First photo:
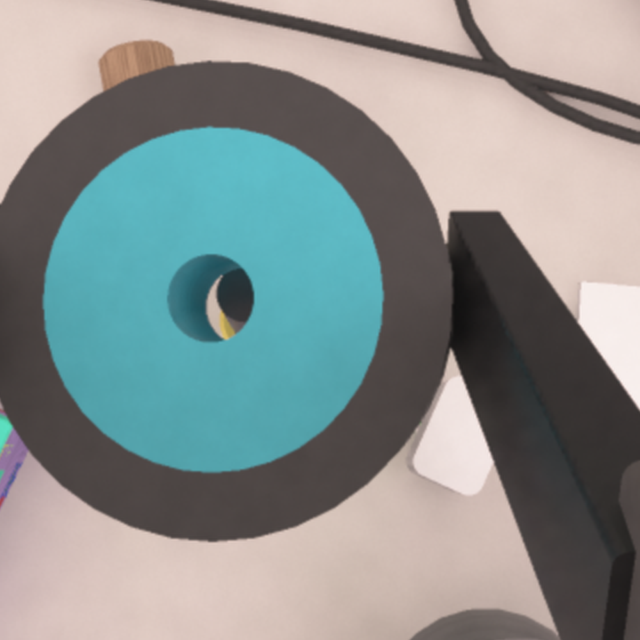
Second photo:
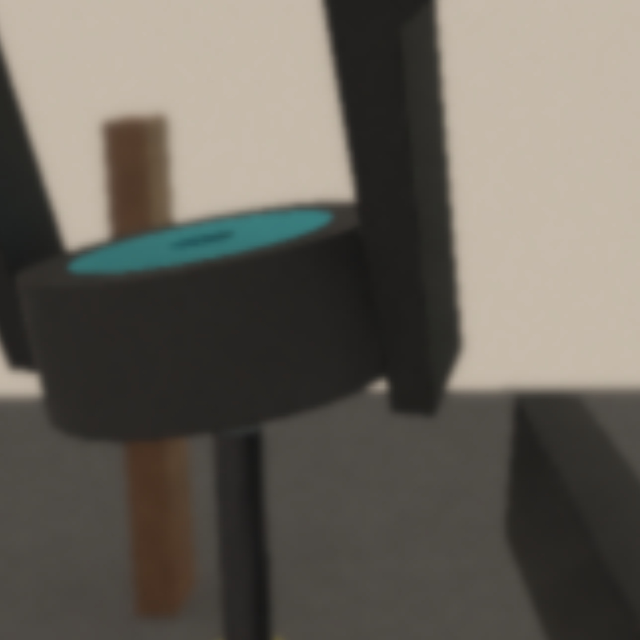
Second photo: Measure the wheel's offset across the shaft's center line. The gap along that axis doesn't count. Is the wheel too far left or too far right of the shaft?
left
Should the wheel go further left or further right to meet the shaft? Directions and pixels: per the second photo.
right
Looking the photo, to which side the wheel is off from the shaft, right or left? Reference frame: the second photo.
Left
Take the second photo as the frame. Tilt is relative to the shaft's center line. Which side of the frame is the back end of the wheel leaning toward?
Left
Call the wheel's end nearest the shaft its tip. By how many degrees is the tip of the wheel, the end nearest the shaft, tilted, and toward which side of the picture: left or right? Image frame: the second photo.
8° to the right
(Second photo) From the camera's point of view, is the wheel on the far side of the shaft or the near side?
The near side
